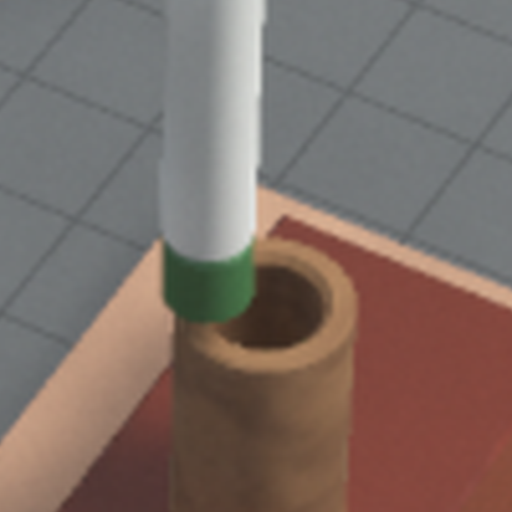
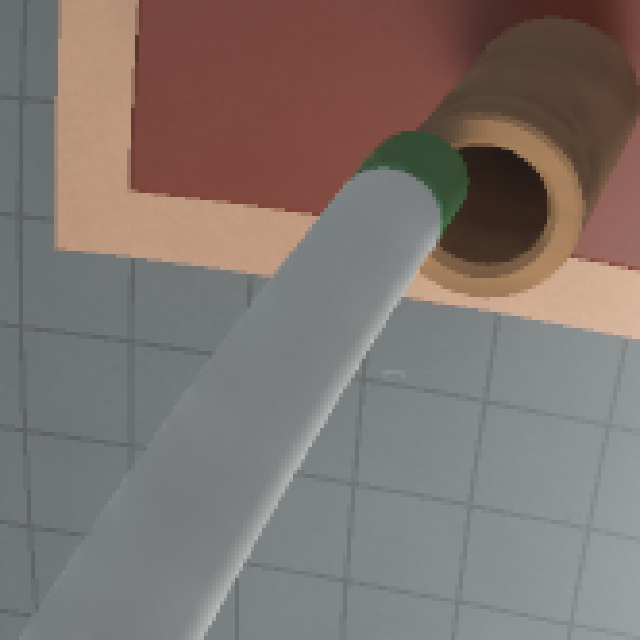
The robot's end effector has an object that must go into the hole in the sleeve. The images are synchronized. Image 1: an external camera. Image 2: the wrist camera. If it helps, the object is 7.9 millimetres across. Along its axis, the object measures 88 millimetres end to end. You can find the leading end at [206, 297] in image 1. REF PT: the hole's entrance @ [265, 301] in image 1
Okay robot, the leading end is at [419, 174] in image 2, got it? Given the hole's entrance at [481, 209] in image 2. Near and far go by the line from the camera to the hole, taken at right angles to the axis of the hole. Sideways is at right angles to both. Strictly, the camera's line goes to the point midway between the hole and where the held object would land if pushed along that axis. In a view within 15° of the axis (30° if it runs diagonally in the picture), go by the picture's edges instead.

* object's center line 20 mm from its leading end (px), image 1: [210, 133]
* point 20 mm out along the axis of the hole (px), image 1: [271, 137]
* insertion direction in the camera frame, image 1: [0.00, 0.63, 0.78]
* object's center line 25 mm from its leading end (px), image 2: [314, 320]
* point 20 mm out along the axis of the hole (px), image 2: [411, 322]
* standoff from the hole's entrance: 2.9 mm
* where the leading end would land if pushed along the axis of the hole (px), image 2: [429, 160]
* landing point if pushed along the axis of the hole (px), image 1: [205, 320]
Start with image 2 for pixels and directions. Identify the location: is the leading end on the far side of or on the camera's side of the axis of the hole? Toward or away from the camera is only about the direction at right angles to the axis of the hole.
camera's side
